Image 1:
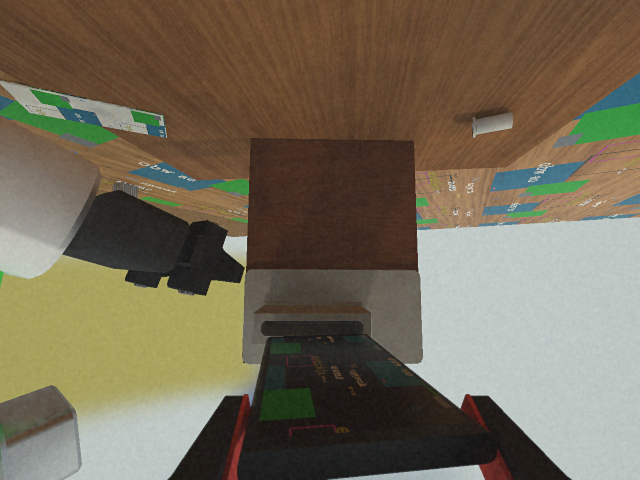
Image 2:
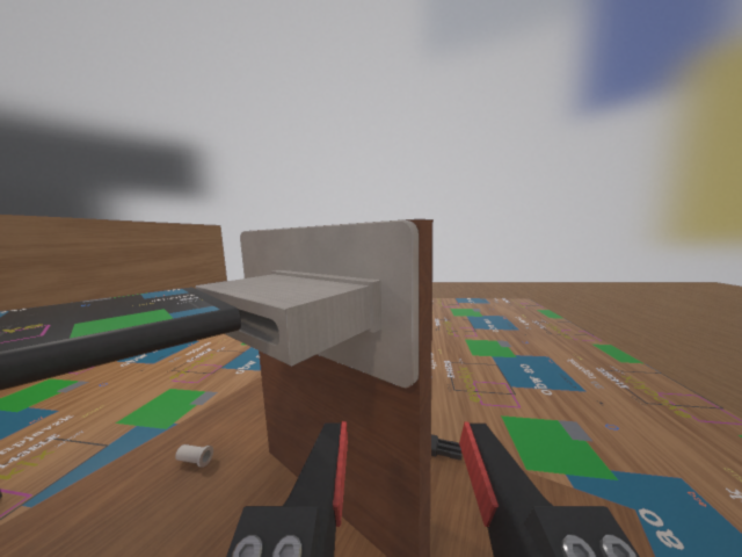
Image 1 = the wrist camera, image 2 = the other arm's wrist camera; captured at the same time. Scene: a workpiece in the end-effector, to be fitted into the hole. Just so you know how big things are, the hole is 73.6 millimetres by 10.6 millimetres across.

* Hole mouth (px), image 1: [312, 328]
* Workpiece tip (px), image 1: [318, 341]
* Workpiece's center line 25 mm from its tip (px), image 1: [324, 352]
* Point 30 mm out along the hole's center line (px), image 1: [312, 338]
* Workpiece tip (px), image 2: [211, 304]
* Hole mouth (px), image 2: [233, 317]
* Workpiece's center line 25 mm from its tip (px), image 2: [136, 317]
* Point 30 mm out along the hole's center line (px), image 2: [149, 339]
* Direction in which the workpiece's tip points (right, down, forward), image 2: [0.70, -0.13, 0.71]
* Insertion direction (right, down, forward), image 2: [0.61, -0.15, 0.78]
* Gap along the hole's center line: 6.6 mm
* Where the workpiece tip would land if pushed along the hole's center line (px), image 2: [226, 301]
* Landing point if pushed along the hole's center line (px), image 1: [318, 339]
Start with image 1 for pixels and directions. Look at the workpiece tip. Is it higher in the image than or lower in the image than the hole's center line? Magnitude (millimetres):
7.3 mm lower
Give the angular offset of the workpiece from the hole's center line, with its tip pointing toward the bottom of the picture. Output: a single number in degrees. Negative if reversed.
-1
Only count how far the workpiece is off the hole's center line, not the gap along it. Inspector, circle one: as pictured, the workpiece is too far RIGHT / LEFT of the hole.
Right
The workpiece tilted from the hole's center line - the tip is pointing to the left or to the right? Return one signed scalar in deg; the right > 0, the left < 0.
-6
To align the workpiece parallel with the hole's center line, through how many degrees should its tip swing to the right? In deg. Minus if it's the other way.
6
